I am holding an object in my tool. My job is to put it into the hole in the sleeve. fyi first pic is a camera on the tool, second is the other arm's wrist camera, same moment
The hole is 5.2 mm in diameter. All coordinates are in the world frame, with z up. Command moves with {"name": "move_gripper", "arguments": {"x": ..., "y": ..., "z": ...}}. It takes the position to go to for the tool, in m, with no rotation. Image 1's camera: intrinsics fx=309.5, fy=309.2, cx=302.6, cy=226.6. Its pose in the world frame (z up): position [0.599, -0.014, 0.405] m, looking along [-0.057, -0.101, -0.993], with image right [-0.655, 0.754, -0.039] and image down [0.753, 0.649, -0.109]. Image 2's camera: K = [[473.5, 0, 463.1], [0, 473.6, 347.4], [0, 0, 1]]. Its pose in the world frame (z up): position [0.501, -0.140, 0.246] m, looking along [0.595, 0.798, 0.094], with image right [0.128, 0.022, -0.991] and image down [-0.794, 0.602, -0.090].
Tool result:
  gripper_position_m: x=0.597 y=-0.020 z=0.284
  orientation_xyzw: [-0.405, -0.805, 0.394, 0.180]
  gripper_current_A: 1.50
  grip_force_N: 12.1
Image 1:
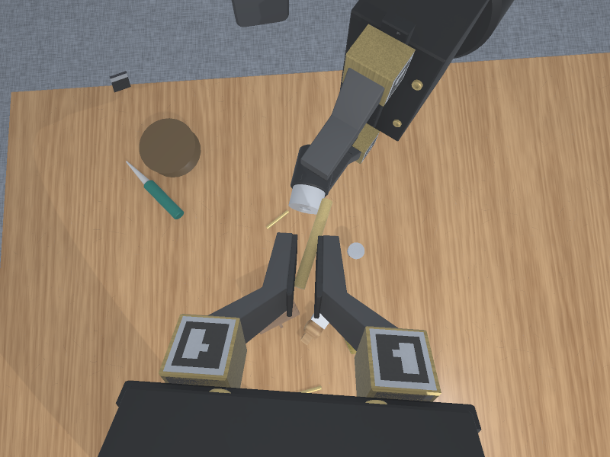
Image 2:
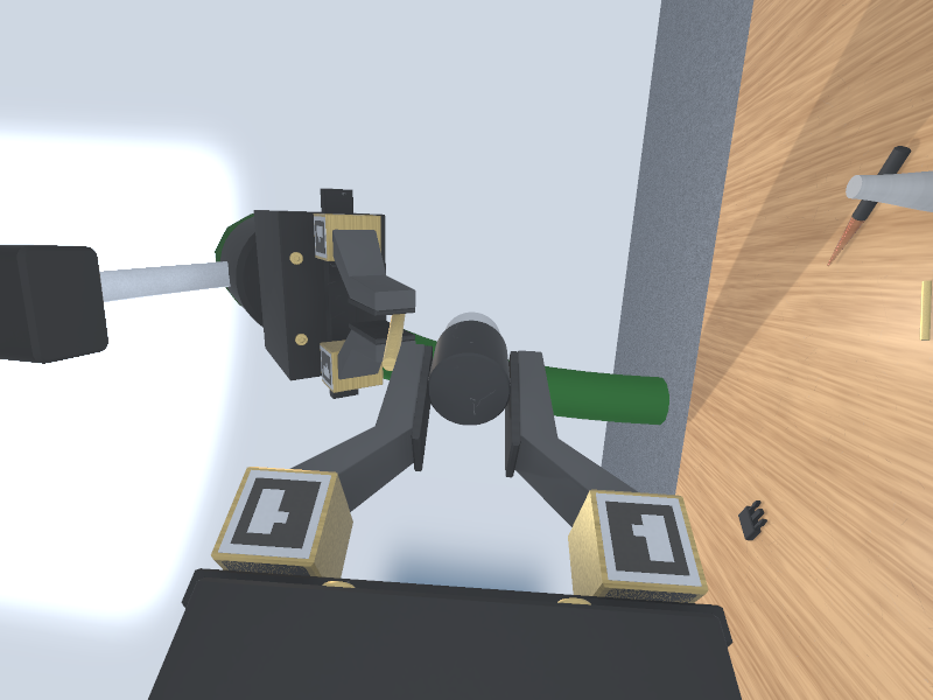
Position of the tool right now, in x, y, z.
x=0.597 y=-0.020 z=0.284

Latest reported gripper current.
1.50 A

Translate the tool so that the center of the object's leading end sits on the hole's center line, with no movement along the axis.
{"name": "move_gripper", "arguments": {"x": 0.603, "y": -0.028, "z": 0.260}}
